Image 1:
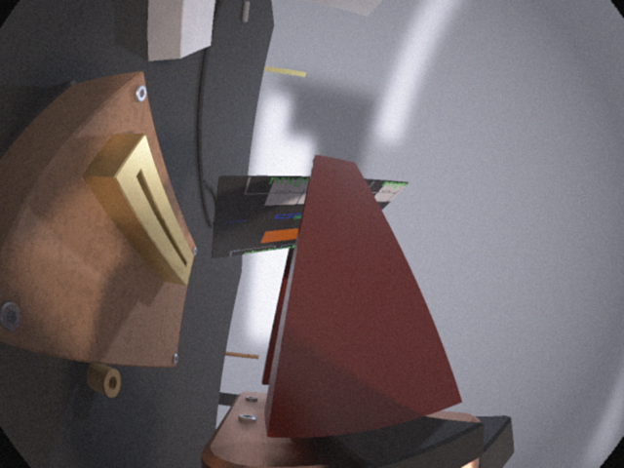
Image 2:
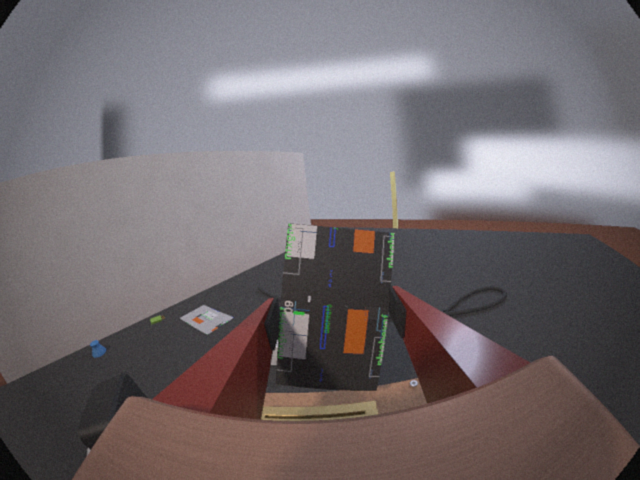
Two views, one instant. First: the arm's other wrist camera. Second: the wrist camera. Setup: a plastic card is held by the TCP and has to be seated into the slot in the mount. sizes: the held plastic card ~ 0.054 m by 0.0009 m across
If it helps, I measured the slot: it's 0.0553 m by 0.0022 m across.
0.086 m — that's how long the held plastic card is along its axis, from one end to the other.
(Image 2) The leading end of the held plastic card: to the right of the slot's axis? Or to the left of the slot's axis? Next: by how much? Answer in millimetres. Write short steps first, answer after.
Leading end at (326, 389), slot at (313, 416)
Gap along the axis ≈ 13.8 mm
Pushed straight in, it lands at (328, 403)
Its miss has a component of 17.3 px to the right
Scale that way ≈ 1.82 px/mm
Offset = 17.3 / 1.82 = 9.5 mm
So: right, 9.5 mm

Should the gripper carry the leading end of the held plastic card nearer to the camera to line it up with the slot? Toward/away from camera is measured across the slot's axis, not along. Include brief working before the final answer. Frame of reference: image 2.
Image 2: leading end at (326, 389), slot at (313, 416)
Image 1: leading end at (213, 227), slot at (167, 231)
Let g be the gap along the axis, d the offset away from image 2's camera, and s the offset to the right in image 2
s ≈ 9.5 mm
In image 2 it looks 13.5 mm out along the axis: 0.56 g + 0.83 d - 0.05 s = 13.5
In image 1 it looks 17.4 mm out along the axis: 0.91 g + 0.14 d + 0.4 s = 17.4
Solving: g = 13.8 mm, d = 7.5 mm
So: yes

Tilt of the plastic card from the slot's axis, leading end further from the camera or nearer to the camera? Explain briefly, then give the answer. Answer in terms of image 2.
If it were straight, the plastic card would be seen about 40° from end-on
It's seen about 60° from end-on
Its rear end leans 60 - 40 = 20° further from the camera, so its leading end points nearer to the camera
So: nearer

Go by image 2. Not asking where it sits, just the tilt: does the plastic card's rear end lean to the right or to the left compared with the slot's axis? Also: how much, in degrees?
right, 14 degrees

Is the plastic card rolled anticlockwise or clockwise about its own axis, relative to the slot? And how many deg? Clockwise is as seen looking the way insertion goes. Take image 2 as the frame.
0 degrees
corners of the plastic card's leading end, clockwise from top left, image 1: (218, 179), (218, 181), (211, 257), (211, 255)
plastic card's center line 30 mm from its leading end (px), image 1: (284, 221)
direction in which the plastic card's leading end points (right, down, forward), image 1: [-0.85, 0.09, -0.52]
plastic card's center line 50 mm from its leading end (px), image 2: (335, 300)
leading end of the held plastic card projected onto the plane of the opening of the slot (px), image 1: (180, 223)

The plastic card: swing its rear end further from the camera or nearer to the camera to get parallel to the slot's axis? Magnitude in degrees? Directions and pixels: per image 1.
nearer, 20 degrees
